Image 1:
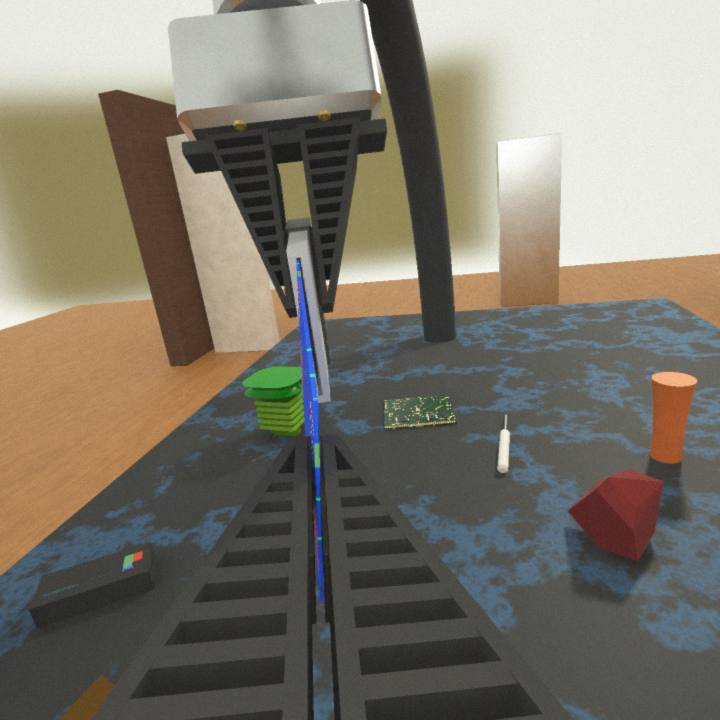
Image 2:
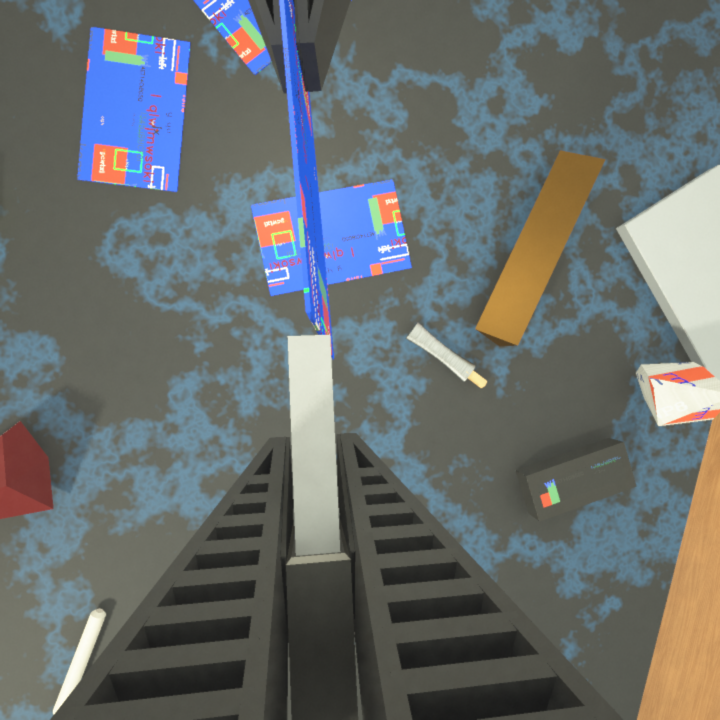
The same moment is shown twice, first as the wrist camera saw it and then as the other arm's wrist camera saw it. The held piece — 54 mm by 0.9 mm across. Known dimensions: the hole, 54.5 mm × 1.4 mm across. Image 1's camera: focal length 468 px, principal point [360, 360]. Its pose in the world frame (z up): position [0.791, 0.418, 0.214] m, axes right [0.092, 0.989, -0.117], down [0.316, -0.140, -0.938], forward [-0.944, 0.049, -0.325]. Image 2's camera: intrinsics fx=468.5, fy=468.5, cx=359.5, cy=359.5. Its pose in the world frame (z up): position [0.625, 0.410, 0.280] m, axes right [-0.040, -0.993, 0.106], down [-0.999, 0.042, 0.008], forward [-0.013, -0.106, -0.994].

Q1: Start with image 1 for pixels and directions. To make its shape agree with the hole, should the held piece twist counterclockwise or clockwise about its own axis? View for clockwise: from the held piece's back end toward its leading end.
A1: Counterclockwise
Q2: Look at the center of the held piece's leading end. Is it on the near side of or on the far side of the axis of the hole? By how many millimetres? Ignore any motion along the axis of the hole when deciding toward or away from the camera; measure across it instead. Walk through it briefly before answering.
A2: Image 1: leading end at [300, 334], hole at [310, 331]
Image 2: leading end at [323, 342], hole at [309, 356]
Let g be the gap along the axis, d the offset away from image 1's camera, and s the offset to the right in image 1
s ≈ -3.4 mm
In image 1 it looks 0.7 mm out along the axis: 0.37 g + 0.93 d + 0.02 s = 0.7
In image 2 it looks 3.1 mm out along the axis: 0.99 g - 0.11 d - 0.02 s = 3.1
Solving: g = 3.0 mm, d = -0.4 mm
So: 0.4 mm to the near side
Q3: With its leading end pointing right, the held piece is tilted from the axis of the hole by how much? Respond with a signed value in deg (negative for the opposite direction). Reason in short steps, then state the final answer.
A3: Leading end at [300, 334]
50 mm back along its center line: [308, 412]
If it were straight, that would be at [299, 405]
The difference has a component of 9.6 px right
At about 3.81 px/mm, that's 9.6 / 3.81 = 2.5 mm
Its back end leans asin(2.5 / 50) = 3° that way, so its leading end points left
So: -3
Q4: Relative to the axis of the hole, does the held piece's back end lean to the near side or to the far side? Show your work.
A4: If it were straight, the held piece would be seen about 22° from end-on
It's seen about 25° from end-on
Its back end leans 25 - 22 = 3° to the far side, so its leading end points to the near side
So: Far side
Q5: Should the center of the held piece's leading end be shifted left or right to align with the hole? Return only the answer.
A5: Right
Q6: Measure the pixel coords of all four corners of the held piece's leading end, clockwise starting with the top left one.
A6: [296, 264], [299, 264], [304, 394], [302, 394]
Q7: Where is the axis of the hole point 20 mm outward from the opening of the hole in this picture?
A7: [310, 354]
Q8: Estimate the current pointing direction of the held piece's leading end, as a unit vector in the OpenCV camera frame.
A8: [-0.15, -0.46, 0.87]
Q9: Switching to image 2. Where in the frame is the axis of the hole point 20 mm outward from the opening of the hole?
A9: [306, 271]
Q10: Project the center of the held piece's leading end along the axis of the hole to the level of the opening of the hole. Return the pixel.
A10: [324, 355]
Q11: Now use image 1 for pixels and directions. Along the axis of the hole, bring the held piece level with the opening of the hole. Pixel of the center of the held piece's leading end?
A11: [300, 331]
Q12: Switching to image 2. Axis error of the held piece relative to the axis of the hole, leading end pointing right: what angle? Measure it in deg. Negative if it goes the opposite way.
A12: 2
